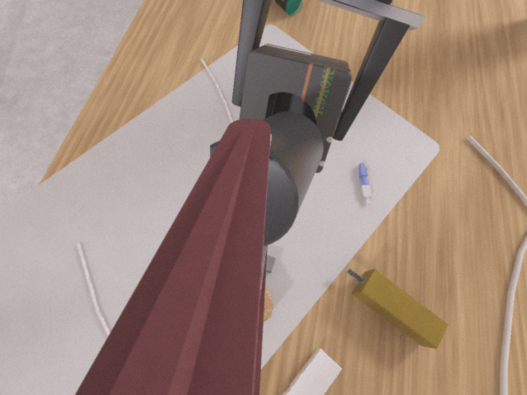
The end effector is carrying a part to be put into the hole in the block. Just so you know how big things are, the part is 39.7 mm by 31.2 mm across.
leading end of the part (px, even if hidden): [288, 147]
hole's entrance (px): [282, 126]
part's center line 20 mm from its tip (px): [280, 155]
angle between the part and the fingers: 20°
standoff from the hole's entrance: 12.2 mm
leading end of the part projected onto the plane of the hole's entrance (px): [290, 139]
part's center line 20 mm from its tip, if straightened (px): [283, 162]
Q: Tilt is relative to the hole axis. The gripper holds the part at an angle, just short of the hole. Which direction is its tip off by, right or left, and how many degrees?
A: Right, 8 degrees
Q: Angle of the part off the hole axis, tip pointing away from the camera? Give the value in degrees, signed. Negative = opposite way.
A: 7
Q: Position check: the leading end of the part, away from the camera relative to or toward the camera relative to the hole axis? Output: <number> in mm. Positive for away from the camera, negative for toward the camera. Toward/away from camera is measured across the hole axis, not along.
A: 5.6
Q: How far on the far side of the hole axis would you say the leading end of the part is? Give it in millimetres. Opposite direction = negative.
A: 5.6
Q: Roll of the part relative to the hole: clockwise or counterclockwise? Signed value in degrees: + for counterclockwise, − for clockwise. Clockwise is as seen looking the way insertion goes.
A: 8
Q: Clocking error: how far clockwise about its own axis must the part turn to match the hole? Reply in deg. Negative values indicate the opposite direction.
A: 8
